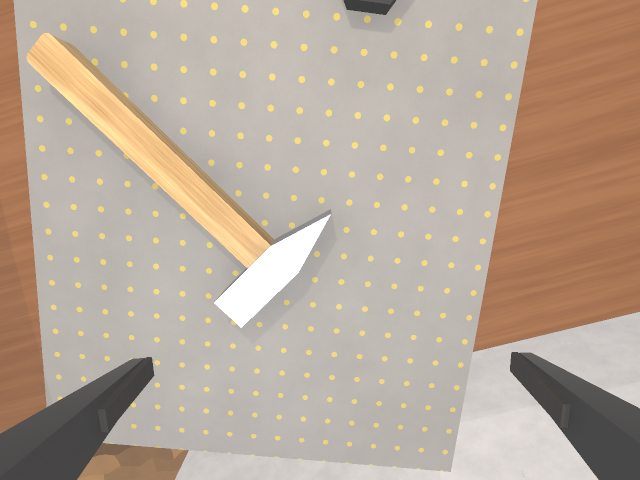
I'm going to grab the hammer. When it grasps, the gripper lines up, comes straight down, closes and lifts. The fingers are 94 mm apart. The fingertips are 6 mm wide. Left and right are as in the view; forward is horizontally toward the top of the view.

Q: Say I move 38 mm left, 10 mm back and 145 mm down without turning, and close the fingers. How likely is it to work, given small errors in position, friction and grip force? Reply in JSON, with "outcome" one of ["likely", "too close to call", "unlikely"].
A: {"outcome": "too close to call"}

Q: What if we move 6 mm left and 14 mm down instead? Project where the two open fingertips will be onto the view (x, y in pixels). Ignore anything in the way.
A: [155, 341] and [467, 336]
